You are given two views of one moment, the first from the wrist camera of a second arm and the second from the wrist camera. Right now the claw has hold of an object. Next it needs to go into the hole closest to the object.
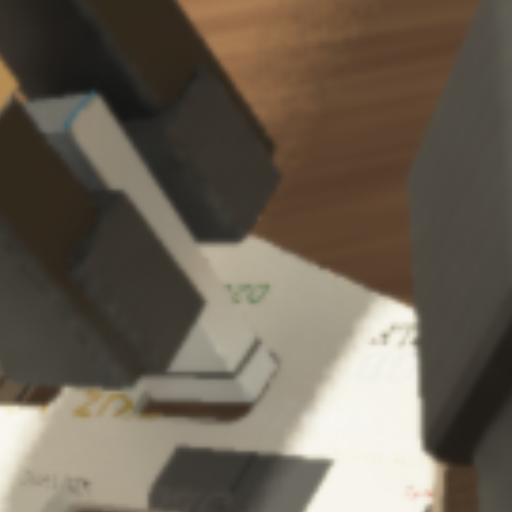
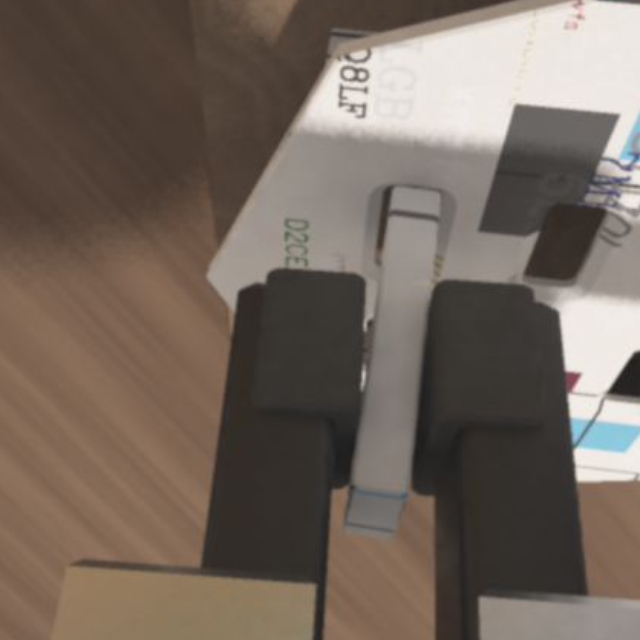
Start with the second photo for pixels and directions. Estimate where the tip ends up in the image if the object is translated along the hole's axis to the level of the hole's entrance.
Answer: (410, 222)

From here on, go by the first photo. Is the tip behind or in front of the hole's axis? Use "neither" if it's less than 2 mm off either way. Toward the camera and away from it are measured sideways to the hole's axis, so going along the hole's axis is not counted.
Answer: in front

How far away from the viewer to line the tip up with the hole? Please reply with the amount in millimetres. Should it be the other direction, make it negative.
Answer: +2.7

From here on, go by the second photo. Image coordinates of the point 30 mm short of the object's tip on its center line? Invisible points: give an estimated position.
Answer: (381, 445)

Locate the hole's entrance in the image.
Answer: (406, 238)

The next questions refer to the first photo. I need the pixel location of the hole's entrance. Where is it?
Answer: (195, 385)

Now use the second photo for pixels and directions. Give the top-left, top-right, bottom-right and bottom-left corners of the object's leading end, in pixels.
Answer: (393, 183), (442, 190), (424, 263), (381, 257)

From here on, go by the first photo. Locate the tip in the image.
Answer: (214, 384)

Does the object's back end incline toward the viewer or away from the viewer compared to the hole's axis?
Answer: away

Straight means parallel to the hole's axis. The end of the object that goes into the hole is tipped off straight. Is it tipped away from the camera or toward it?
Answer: toward

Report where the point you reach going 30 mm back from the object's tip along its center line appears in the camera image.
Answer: (73, 175)

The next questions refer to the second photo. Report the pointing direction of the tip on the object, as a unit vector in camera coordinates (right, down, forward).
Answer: [0.16, -0.87, 0.47]

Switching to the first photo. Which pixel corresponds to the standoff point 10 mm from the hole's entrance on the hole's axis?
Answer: (151, 321)

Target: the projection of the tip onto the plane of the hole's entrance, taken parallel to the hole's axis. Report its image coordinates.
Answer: (216, 387)

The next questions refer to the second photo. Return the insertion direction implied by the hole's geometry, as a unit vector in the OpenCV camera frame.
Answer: [0.13, -0.85, 0.51]

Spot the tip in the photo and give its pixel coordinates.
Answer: (410, 226)

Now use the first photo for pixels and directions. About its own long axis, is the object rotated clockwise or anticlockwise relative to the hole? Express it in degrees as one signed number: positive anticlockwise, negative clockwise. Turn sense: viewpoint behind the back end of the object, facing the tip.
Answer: -0.5

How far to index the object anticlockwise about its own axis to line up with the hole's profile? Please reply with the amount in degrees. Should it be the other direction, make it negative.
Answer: +0.5

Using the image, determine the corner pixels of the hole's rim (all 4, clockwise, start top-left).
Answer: (155, 358), (270, 363), (238, 413), (123, 406)

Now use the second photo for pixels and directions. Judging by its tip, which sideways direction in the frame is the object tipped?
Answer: Right

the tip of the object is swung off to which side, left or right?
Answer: right
